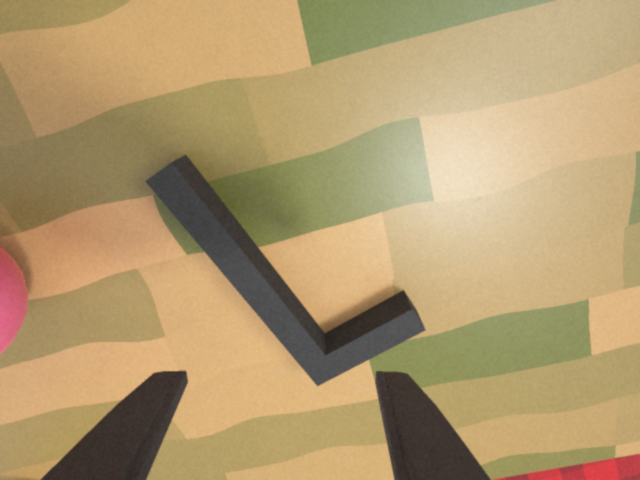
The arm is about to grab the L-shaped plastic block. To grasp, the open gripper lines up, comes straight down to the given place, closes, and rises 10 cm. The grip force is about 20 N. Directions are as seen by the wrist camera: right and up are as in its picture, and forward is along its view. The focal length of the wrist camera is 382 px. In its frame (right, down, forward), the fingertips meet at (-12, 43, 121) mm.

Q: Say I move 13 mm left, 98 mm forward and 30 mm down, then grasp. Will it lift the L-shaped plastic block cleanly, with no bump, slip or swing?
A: No.

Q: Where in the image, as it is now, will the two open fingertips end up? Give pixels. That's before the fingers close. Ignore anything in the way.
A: (225, 366) and (328, 367)
